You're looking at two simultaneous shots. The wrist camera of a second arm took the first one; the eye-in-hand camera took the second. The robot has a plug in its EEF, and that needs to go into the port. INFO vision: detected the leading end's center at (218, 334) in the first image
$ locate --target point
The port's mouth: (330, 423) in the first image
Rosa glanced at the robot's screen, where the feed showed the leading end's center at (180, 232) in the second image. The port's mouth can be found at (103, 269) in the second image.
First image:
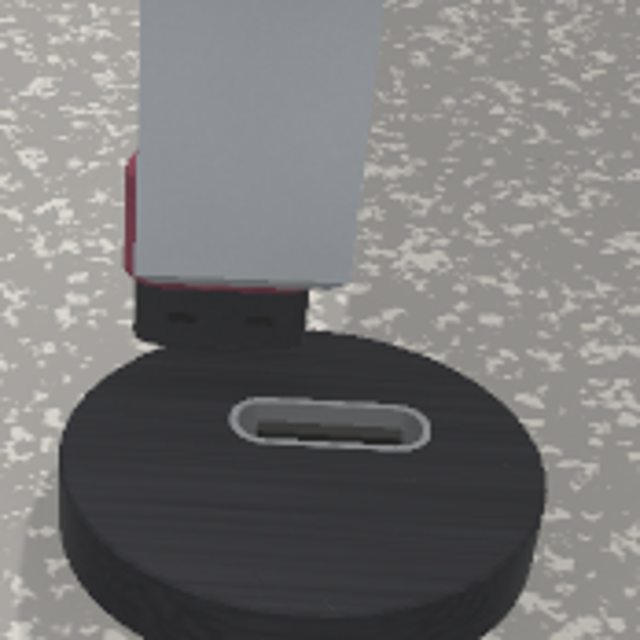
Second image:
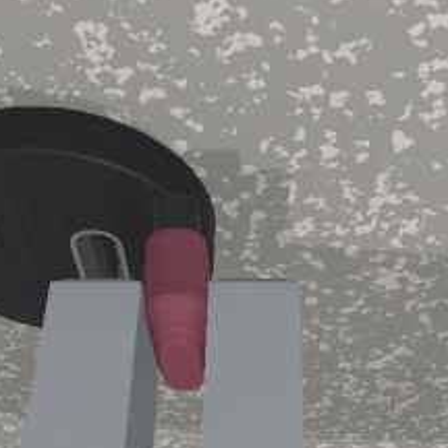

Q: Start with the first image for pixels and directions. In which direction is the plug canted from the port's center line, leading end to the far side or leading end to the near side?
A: Near side
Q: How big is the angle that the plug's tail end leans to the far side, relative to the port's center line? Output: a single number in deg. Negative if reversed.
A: +3.6
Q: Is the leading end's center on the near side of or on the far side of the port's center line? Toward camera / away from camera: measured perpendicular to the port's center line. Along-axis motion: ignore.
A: Far side
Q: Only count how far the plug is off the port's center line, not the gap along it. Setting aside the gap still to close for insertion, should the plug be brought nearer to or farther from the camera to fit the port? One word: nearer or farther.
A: nearer
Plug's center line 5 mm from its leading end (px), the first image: (221, 297)
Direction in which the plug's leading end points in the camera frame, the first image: [-0.03, 0.79, 0.62]
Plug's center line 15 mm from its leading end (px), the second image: (181, 304)
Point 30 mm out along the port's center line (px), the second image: (83, 414)
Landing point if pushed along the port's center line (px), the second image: (180, 225)
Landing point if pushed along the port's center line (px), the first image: (218, 345)
